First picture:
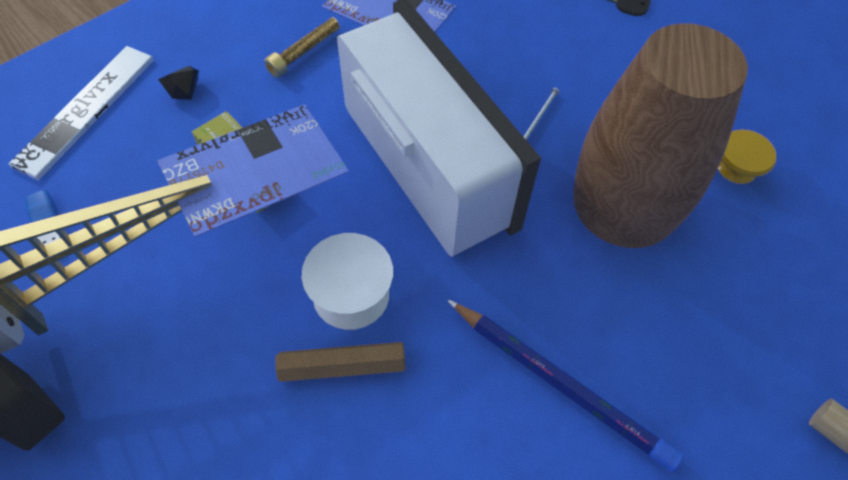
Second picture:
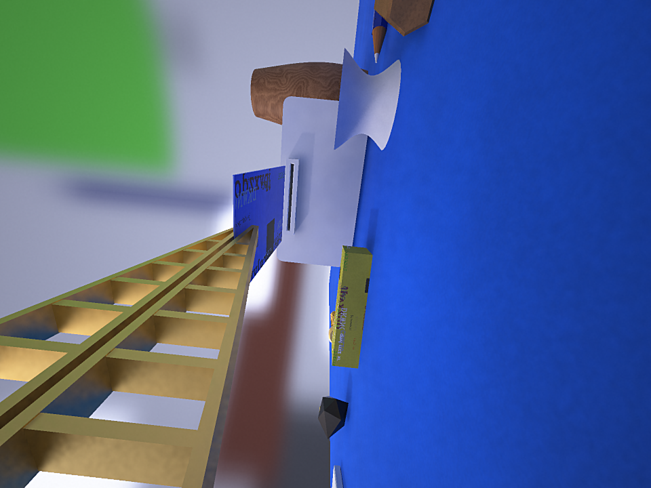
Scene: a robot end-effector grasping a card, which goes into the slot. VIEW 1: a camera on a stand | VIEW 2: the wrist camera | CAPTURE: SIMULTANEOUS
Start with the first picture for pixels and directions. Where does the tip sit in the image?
[326, 136]
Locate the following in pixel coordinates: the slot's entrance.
[377, 114]
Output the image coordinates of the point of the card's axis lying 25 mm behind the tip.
[284, 153]
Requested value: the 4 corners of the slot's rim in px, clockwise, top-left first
[354, 81], [401, 146], [401, 148], [354, 84]
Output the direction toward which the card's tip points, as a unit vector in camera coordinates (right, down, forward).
[0.86, -0.41, 0.31]
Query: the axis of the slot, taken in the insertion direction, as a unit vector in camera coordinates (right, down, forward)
[0.86, -0.44, 0.27]
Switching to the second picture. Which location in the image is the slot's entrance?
[290, 198]
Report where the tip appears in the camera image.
[282, 204]
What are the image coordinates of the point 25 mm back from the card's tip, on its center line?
[273, 212]
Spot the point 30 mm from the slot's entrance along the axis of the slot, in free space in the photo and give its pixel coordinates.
[283, 205]
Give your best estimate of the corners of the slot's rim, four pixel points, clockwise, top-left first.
[290, 163], [293, 164], [289, 230], [287, 230]
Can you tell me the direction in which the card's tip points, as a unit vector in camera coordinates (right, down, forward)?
[0.09, -0.31, 0.95]
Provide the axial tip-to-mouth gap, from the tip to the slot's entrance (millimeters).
32.3 mm
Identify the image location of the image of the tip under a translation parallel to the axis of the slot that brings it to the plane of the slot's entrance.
[290, 197]
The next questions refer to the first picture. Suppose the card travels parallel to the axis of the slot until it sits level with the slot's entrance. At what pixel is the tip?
[377, 114]
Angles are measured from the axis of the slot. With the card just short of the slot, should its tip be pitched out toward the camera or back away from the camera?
Out toward the camera
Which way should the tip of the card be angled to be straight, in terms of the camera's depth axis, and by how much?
Toward the camera, 1.9°
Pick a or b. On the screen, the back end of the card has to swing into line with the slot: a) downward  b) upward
a
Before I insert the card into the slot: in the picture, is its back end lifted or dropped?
Lifted
